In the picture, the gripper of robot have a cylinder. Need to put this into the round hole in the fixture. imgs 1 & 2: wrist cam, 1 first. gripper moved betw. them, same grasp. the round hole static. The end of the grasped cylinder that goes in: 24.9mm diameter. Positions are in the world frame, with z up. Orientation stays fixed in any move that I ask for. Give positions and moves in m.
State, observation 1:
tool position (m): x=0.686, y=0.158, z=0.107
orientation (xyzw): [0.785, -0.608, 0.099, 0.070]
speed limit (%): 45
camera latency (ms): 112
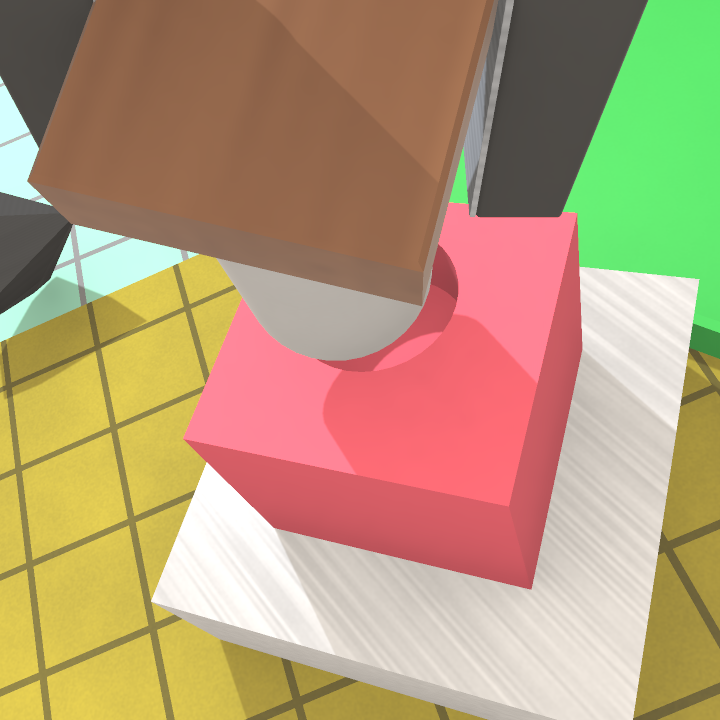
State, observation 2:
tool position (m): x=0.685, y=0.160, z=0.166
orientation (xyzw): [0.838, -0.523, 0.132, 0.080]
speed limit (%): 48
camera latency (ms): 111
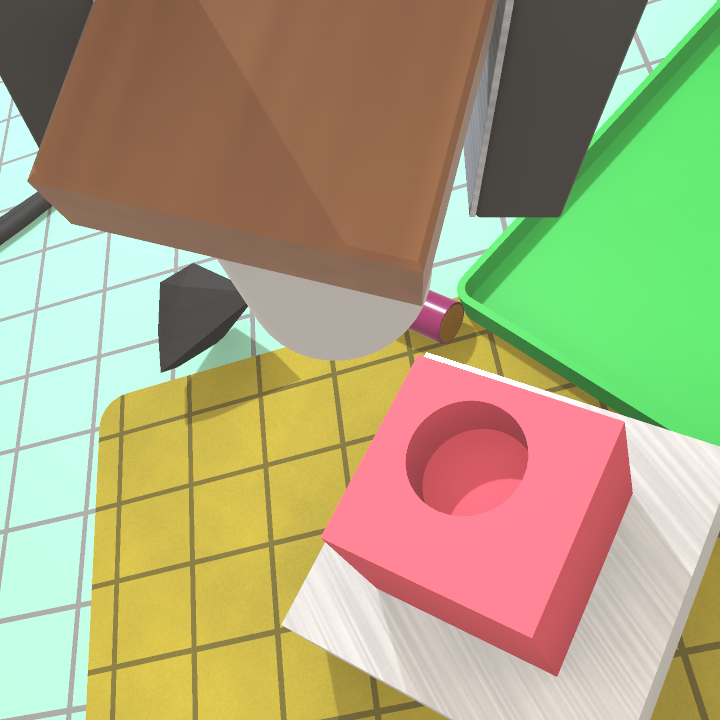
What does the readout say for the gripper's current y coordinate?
0.160
